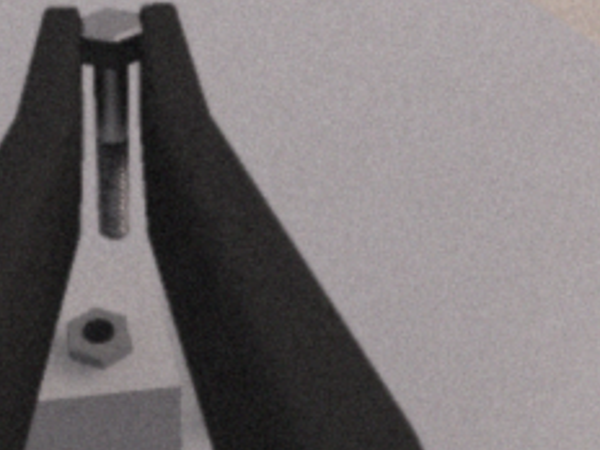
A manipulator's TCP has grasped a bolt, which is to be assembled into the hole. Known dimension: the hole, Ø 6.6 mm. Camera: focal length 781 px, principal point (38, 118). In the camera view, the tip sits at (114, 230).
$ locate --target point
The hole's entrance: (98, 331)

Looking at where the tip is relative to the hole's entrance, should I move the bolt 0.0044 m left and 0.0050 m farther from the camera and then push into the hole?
No. That move goes the wrong way. Swing the bolt's rear end 3° farther from the camera, pivoting on its tip. Move the bolt 0.0044 m left and 0.0050 m closer to the camera. Then guide it straight in.
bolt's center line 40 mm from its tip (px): (110, 39)
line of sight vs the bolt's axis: 47°
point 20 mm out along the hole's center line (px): (91, 251)
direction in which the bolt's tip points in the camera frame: [0.07, 0.82, 0.57]
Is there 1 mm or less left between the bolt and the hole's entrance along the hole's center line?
no
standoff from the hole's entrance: 0.0205 m
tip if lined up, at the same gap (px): (91, 249)
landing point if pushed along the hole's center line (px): (119, 311)
